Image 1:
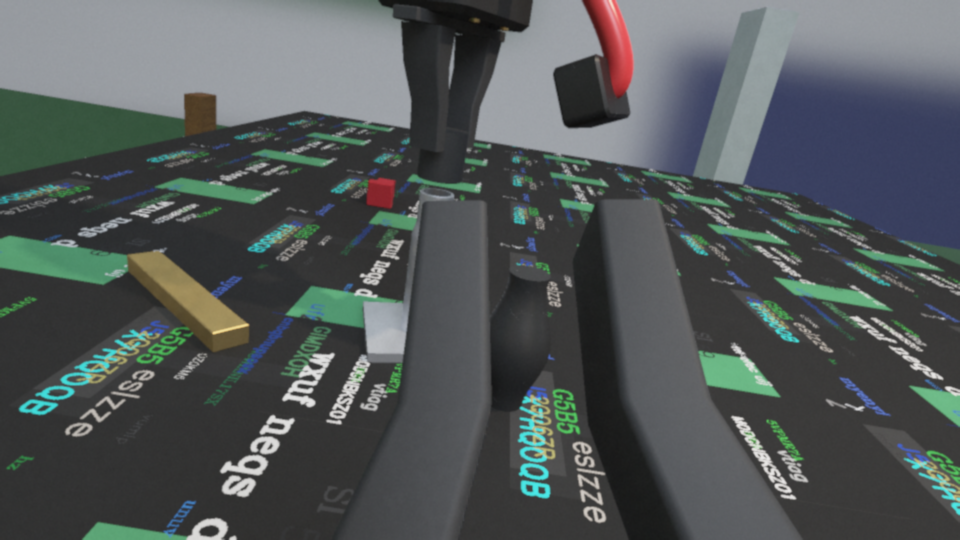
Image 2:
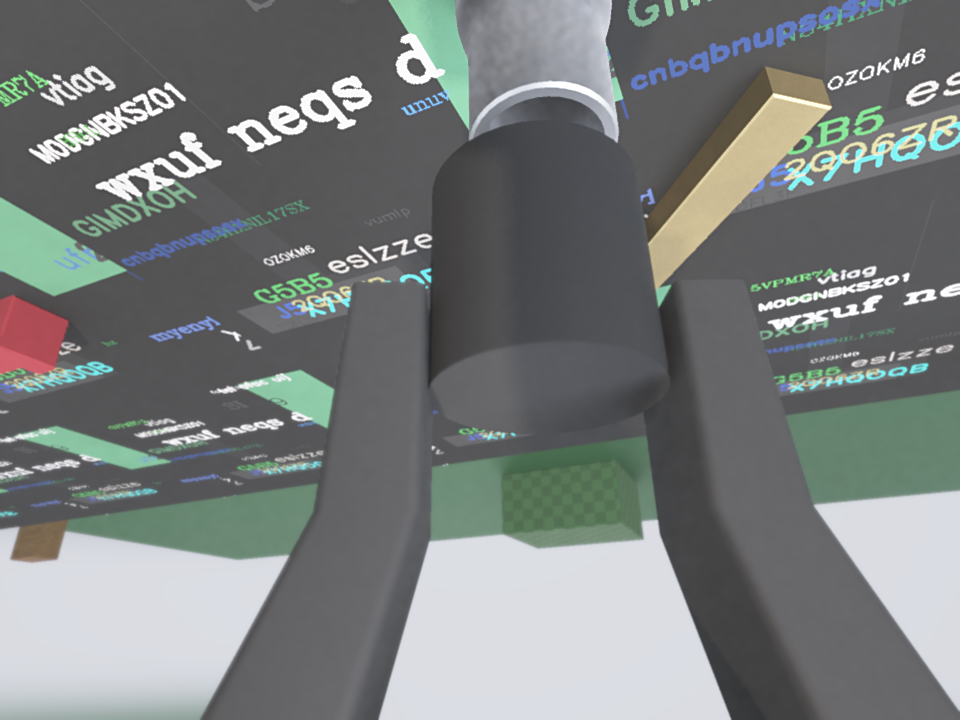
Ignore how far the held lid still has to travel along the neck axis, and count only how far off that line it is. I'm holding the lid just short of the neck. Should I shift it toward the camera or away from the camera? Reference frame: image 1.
I should shift it toward the camera.
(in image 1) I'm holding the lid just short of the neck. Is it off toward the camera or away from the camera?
It's off away from the camera.
